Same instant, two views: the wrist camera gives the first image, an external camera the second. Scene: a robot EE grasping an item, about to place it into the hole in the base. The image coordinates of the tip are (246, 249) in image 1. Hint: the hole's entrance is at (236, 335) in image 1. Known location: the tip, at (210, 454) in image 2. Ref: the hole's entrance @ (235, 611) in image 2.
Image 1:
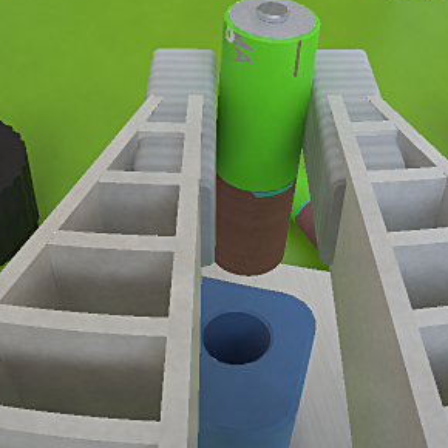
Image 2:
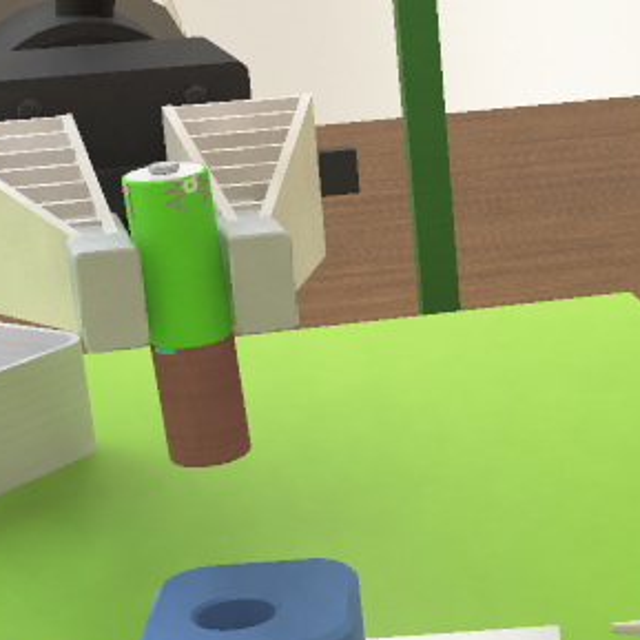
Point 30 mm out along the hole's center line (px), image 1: (242, 249)
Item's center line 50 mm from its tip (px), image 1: (272, 16)
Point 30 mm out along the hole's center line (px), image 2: (215, 455)
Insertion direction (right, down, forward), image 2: [0.06, 0.93, 0.37]
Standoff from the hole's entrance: 30.4 mm
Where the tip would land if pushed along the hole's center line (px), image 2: (231, 611)
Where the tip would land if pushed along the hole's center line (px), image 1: (239, 336)
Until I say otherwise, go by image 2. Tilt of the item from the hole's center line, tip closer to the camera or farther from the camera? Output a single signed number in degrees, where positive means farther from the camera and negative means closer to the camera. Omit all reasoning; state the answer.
1
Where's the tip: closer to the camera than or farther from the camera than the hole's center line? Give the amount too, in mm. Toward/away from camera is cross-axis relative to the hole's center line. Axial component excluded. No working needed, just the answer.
Farther, 0.2 mm
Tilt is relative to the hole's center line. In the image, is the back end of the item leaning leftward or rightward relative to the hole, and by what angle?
Leftward, 2°
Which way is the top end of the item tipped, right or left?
It's tipped left.
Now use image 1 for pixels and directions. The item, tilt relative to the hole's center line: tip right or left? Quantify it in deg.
Left, 2°
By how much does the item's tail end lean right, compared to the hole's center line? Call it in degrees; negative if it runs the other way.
2
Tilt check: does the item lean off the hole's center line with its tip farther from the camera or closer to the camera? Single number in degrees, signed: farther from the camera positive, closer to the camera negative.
-1
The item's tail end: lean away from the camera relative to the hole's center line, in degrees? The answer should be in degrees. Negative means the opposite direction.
1
